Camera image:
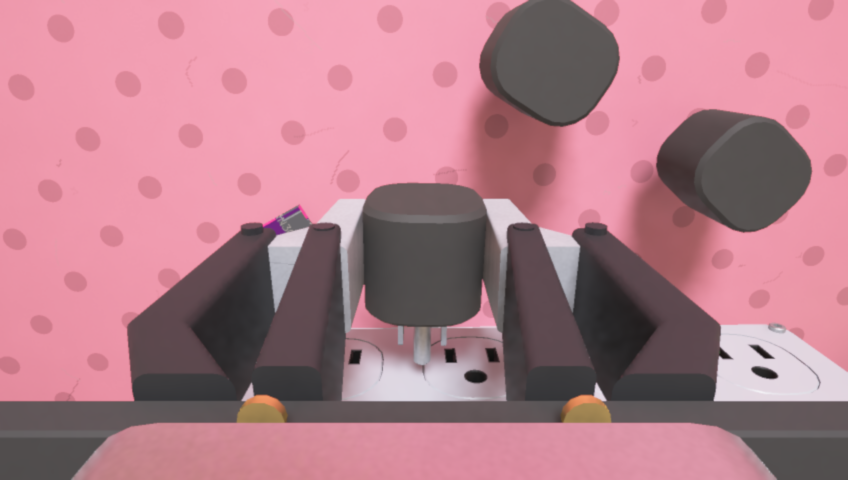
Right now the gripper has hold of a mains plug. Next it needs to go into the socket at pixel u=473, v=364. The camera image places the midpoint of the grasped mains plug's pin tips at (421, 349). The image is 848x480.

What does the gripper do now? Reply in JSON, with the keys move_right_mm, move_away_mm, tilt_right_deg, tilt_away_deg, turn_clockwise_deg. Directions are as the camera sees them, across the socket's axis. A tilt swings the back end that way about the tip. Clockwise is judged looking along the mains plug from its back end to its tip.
{"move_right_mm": 15.0, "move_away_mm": 0.8, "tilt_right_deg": -1, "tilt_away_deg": 0, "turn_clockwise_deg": -1}
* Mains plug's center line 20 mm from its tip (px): (423, 286)
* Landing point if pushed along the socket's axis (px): (422, 364)
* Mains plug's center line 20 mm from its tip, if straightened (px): (421, 286)
